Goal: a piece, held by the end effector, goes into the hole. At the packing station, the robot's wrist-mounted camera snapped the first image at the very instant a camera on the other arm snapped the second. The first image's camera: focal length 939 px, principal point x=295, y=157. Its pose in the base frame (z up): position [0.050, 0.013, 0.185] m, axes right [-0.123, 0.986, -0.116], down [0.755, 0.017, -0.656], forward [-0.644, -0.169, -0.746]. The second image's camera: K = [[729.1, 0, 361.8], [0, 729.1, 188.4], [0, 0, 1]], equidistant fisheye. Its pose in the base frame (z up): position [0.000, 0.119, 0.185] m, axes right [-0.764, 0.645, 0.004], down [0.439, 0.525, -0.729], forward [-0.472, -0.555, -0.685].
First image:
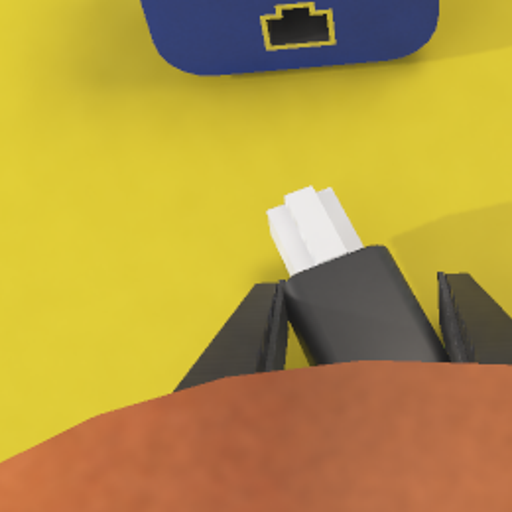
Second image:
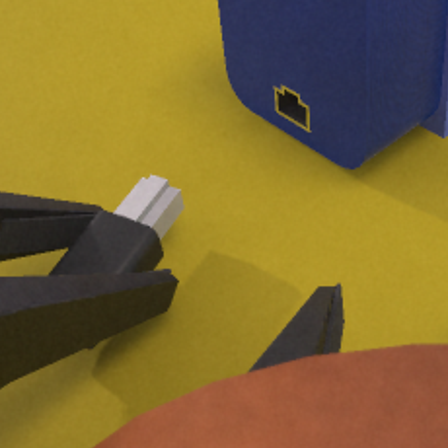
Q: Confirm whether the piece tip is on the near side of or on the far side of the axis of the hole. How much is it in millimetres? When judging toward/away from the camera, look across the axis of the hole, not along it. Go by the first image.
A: far side, 1 mm
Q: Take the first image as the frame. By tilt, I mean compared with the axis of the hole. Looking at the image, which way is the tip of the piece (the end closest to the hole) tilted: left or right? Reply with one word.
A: left
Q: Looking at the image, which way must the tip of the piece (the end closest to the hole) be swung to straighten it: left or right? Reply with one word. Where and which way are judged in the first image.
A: right
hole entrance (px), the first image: x=298, y=30
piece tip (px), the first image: x=300, y=209
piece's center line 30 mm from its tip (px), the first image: x=374, y=355
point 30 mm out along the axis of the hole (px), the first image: x=299, y=140
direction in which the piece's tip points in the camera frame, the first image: [-0.37, -0.69, 0.63]
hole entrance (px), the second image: x=292, y=109
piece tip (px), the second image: x=163, y=192
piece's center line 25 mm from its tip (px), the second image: x=109, y=262
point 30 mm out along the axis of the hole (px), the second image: x=209, y=160
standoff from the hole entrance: 45 mm
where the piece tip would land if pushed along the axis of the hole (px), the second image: x=292, y=111
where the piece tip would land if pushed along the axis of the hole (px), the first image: x=298, y=33
